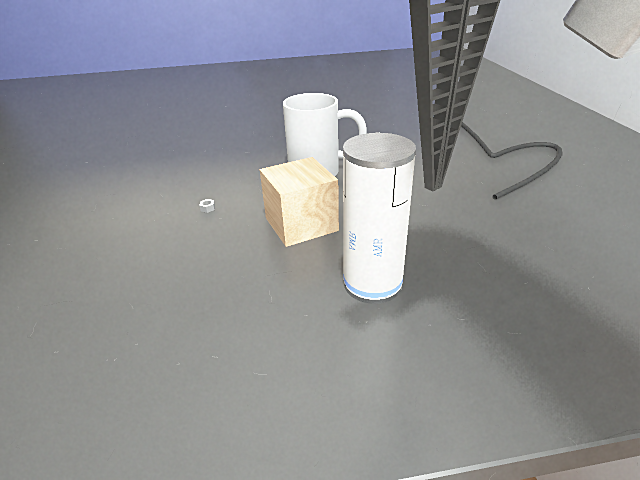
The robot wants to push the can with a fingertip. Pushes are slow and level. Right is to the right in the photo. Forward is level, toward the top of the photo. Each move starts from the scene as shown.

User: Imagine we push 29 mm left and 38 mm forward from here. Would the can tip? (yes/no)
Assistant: yes

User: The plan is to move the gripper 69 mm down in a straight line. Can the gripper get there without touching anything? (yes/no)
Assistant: yes

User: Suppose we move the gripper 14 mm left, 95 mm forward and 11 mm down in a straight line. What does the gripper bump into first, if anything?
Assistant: The can

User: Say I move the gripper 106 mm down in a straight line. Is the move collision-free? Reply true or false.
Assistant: true

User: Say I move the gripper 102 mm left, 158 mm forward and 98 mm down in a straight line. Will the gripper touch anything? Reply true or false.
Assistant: true
